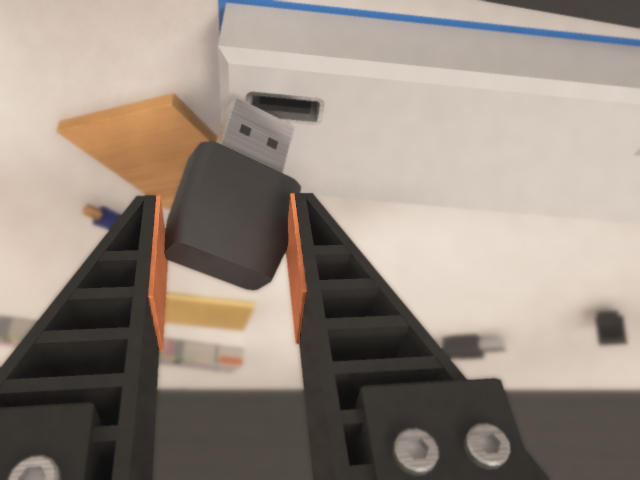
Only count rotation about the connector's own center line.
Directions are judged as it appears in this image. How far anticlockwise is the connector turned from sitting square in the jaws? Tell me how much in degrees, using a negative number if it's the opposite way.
-22.6
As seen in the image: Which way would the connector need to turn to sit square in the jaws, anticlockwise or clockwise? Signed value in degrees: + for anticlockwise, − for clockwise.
22.6
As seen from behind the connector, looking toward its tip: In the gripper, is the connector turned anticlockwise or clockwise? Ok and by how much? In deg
22.6° clockwise
